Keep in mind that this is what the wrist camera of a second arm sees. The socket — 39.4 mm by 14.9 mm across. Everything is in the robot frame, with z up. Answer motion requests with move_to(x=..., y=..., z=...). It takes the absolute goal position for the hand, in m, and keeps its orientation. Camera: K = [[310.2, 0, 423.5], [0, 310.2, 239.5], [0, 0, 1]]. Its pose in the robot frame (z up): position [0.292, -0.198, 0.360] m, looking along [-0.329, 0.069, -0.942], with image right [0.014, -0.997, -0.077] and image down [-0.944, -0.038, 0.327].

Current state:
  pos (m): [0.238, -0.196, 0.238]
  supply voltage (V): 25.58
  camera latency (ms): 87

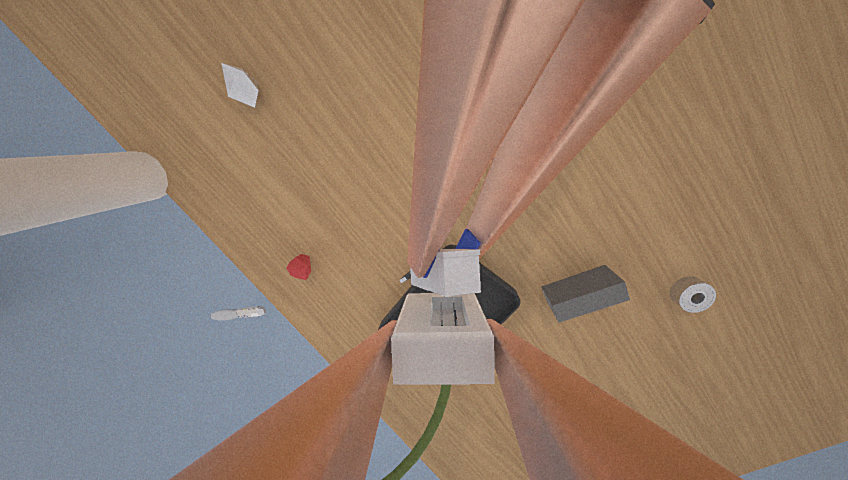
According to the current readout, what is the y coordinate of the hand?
-0.196 m
